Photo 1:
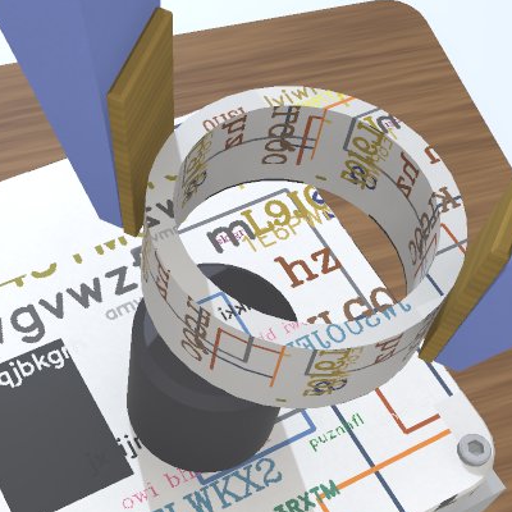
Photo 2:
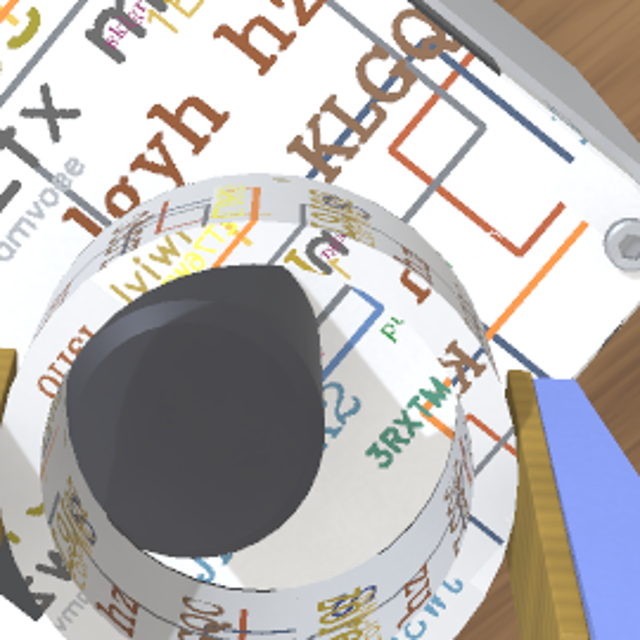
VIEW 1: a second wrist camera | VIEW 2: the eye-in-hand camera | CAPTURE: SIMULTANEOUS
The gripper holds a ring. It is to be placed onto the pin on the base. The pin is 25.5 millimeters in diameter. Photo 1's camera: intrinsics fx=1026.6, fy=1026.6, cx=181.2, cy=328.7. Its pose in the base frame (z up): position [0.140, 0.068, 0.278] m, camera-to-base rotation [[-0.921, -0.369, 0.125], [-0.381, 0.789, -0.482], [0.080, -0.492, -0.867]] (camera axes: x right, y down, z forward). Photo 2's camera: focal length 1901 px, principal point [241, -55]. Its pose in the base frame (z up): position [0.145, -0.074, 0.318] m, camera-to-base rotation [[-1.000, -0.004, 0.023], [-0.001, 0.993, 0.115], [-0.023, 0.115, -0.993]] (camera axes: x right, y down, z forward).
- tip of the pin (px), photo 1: [218, 328]
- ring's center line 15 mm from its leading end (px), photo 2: [256, 467]
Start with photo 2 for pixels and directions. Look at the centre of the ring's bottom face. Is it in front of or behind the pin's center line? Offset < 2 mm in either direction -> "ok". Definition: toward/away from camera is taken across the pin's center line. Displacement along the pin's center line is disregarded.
in front
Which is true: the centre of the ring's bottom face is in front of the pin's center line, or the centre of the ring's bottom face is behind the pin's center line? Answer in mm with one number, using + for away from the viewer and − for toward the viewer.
-7.3
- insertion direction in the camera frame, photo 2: [0.02, -0.12, 0.99]
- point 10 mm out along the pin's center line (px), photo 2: [184, 478]
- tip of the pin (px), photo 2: [189, 437]
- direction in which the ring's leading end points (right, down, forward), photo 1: [-0.07, 0.50, 0.86]
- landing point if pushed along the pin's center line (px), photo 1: [276, 309]
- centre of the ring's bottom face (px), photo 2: [260, 402]
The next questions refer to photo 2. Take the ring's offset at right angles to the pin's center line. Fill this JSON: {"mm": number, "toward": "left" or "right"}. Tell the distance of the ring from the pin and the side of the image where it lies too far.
{"mm": 6.1, "toward": "right"}
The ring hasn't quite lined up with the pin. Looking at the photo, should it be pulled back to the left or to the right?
It should be pulled back to the left.
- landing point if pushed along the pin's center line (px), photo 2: [261, 368]
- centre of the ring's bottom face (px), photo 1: [286, 277]
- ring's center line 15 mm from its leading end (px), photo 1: [305, 215]
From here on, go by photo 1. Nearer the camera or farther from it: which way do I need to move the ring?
Nearer the camera.
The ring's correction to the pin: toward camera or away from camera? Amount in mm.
Toward camera, 5.8 mm.
